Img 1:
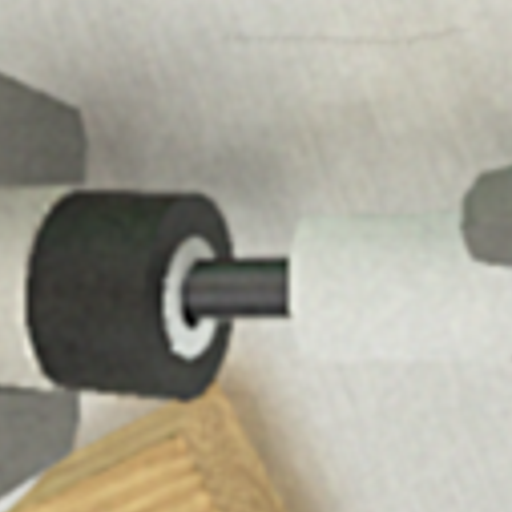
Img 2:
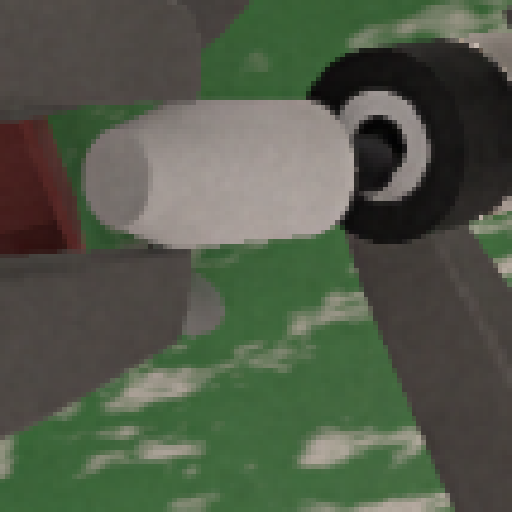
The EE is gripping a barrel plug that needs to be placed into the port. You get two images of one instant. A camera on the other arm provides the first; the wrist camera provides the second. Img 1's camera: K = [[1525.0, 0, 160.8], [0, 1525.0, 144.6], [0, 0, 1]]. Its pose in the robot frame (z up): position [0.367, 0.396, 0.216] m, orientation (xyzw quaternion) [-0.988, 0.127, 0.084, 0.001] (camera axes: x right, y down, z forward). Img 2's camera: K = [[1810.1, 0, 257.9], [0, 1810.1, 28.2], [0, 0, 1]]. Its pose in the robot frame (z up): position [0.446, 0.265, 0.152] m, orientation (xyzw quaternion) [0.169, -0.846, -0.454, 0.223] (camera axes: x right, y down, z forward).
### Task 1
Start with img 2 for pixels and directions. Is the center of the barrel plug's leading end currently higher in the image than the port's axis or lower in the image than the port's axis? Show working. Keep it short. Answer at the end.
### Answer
Tip at (377, 164), port at (379, 145)
Gap along the axis ≈ 0.4 mm
Pushed straight in, it lands at (379, 163)
Its miss has a component of 17.4 px toward the bottom of the picture
Scale that way ≈ 10.51 px/mm
Offset = 17.4 / 10.51 = 1.7 mm
Final answer: lower
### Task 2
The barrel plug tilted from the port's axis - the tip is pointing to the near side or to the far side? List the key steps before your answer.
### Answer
Tip at (377, 164)
30 mm back along its center line: (153, 176)
If it were straight, that would be at (182, 208)
The difference has a component of 24.1 px to the far side
At about 9.36 px/mm, that's 24.1 / 9.36 = 2.6 mm
Its tail end leans asin(2.6 / 30) = 5° that way, so its tip points to the near side
Final answer: near side
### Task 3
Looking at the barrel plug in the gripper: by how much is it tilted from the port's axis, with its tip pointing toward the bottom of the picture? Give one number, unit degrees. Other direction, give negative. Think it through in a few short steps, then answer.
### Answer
Tip at (377, 164)
30 mm back along its center line: (153, 176)
If it were straight, that would be at (182, 208)
The difference has a component of 37.3 px toward the top of the picture
At about 12.16 px/mm, that's 37.3 / 12.16 = 3.1 mm
Its tail end leans asin(3.1 / 30) = 6° that way, so its tip points toward the bottom of the picture
Final answer: +6
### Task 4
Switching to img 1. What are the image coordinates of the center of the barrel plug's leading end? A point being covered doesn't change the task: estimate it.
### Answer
(189, 288)
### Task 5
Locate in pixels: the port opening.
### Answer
(193, 296)
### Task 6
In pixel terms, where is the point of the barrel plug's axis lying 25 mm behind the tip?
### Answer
(472, 285)
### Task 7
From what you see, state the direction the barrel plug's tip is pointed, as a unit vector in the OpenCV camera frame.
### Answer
[-0.93, 0.04, 0.35]
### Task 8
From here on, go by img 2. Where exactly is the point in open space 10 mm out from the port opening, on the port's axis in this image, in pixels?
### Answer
(321, 158)
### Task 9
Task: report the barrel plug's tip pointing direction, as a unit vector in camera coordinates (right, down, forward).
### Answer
[0.67, 0.02, 0.74]
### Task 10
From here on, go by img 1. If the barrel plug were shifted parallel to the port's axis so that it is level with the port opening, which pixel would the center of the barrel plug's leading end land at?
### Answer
(185, 288)
